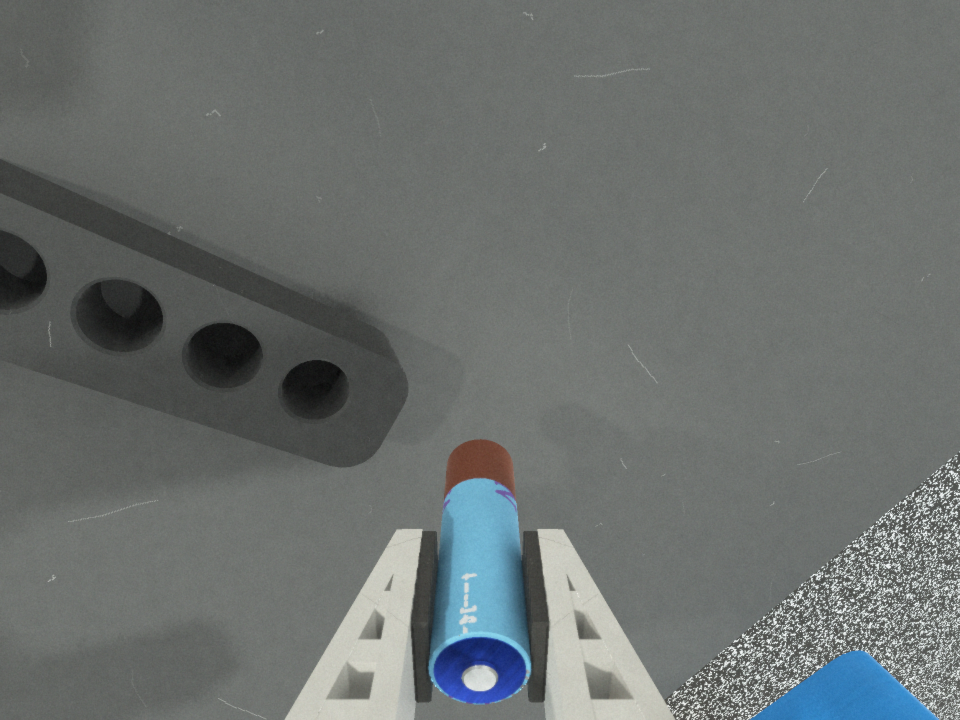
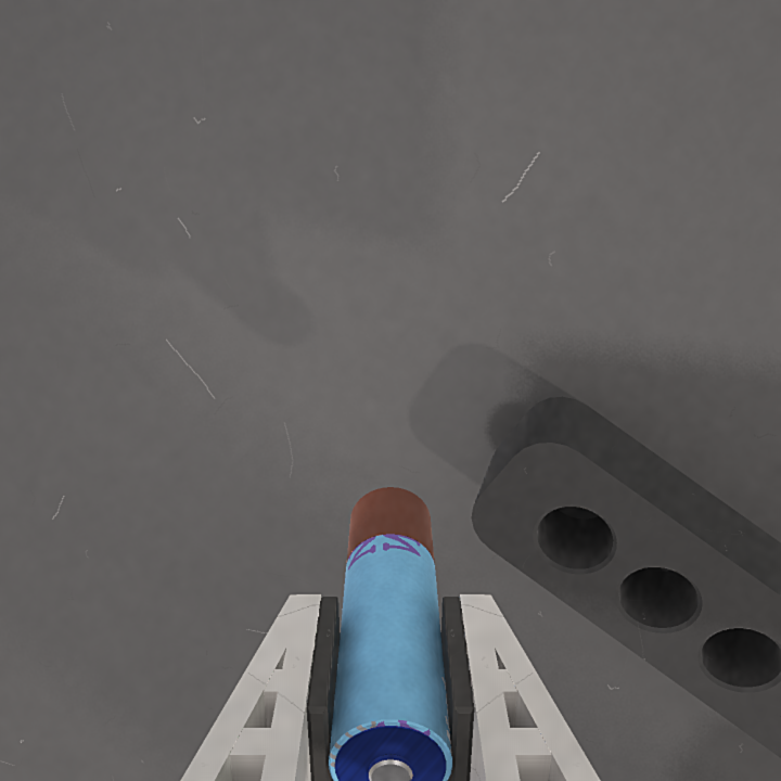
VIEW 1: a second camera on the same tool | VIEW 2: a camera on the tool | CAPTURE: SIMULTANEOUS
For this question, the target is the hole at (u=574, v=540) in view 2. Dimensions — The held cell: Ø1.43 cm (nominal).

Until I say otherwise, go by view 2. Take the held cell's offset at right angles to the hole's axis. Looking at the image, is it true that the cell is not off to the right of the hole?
Yes
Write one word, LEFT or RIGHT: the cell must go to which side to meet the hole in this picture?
RIGHT
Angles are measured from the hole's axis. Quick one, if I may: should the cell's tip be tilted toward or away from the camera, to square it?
Toward
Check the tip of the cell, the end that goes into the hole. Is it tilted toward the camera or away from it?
Away from it
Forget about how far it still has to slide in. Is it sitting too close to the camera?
Yes
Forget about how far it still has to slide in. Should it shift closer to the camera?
No
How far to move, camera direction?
5.6 mm away from the camera.
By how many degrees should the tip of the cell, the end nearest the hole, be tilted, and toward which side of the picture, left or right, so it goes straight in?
17.1° to the right
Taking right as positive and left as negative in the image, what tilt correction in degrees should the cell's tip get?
17.1°
